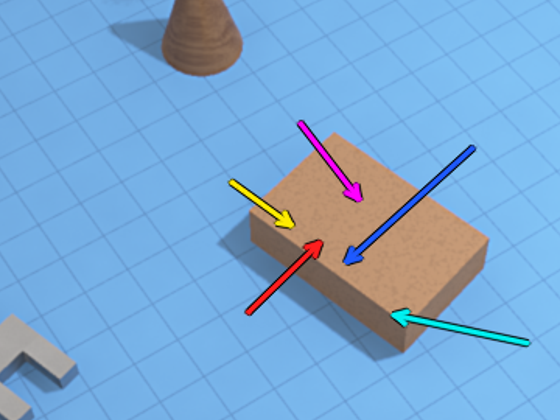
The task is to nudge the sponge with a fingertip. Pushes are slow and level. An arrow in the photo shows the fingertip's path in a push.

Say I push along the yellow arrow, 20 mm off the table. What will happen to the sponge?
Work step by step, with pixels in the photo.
The push goes from (231, 182) to (291, 225).
In the photo, it goes mostly right.
The center of mass is at (367, 239). Projected to the push's height, it's at (368, 231).
The push's line passes below the center of mass.
Pushing right, below the center of mass, turns it counterclockwise.
Answer: It slides, and turns counterclockwise by about 15° (seen from above).
